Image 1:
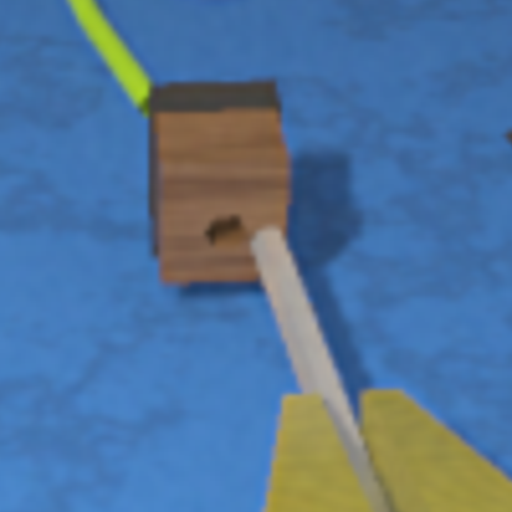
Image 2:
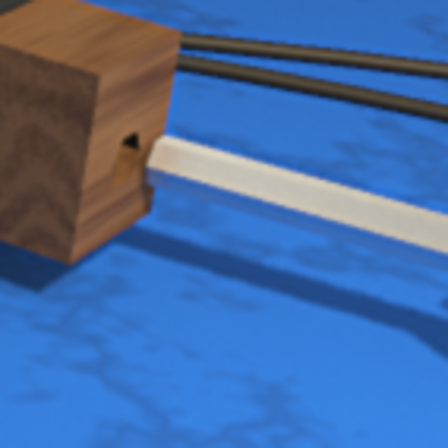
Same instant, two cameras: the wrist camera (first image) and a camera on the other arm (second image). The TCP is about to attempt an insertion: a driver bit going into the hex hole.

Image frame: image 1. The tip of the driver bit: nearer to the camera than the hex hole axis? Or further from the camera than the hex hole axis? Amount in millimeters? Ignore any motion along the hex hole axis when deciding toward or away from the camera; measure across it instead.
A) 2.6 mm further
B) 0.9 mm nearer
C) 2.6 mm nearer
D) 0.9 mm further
A
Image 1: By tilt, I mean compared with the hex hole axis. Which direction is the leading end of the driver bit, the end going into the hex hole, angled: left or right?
left
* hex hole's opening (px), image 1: (226, 232)
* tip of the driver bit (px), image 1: (268, 241)
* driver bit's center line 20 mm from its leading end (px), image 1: (298, 324)
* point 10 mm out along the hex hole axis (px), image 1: (232, 272)
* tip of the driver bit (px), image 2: (153, 158)
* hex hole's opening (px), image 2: (126, 159)
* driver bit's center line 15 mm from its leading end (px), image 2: (294, 199)
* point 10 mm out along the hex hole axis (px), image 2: (217, 189)
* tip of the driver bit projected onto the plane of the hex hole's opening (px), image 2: (150, 157)
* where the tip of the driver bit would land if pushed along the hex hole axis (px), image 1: (267, 239)
